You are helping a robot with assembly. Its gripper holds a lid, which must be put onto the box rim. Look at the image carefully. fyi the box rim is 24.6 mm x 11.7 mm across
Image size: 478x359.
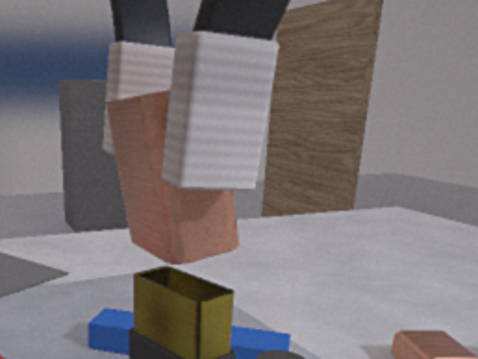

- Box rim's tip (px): (181, 282)
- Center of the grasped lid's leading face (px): (181, 243)
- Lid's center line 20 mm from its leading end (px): (168, 156)
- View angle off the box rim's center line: 70.3 degrees
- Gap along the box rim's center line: 10 mm
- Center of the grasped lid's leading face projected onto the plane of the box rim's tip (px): (180, 282)
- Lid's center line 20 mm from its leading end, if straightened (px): (184, 155)
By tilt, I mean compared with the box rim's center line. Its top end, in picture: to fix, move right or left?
right
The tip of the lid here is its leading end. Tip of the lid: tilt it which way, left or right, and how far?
10.1° to the left
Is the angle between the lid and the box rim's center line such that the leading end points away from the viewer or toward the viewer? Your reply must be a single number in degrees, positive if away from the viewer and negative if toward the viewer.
0.0
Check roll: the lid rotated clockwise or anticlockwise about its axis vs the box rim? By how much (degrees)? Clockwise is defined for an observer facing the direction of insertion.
18.6 degrees clockwise
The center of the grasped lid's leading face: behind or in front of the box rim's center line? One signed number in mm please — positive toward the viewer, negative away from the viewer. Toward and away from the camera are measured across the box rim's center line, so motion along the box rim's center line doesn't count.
0
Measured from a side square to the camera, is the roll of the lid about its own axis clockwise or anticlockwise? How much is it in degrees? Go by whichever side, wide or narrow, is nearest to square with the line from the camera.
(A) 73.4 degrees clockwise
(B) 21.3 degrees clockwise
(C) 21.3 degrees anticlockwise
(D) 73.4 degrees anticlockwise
C
